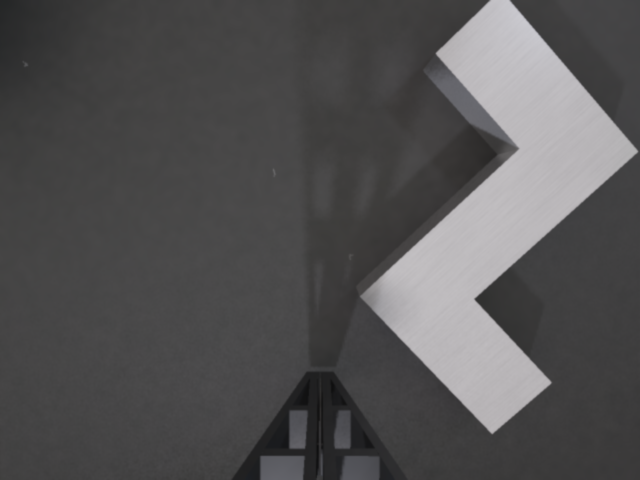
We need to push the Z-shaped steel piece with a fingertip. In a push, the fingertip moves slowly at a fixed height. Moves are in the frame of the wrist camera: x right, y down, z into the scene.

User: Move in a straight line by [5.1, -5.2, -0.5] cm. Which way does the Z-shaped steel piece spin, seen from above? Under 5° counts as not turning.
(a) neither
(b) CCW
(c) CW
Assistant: a

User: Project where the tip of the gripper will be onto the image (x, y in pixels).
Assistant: [459, 246]
